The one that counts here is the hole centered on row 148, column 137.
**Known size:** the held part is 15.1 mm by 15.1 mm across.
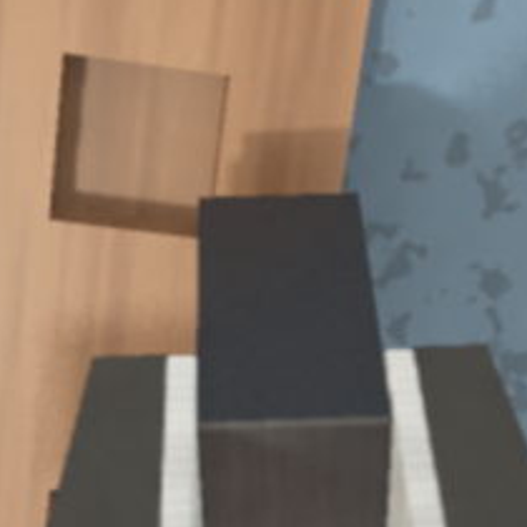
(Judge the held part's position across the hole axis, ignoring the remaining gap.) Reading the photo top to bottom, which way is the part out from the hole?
Toward the bottom
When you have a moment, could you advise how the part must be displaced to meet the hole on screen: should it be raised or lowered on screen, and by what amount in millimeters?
Raised, 9.0 mm
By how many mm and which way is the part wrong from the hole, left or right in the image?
13.5 mm right
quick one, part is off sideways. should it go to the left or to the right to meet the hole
to the left
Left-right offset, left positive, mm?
-13.5 mm
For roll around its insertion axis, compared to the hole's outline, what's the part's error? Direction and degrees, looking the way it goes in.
Counterclockwise 10°
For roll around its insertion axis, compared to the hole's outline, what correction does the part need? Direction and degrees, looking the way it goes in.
Clockwise 10°
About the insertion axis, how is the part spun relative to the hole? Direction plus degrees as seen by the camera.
CCW 10°
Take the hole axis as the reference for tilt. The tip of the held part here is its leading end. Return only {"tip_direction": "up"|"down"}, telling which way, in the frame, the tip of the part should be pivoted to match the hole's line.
{"tip_direction": "down"}
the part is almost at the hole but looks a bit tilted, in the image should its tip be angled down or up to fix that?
its tip should be angled down.
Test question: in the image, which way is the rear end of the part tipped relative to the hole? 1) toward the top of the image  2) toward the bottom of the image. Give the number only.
2
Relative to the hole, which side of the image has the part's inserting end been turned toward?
Right
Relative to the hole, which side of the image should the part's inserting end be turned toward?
Left
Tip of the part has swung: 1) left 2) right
2
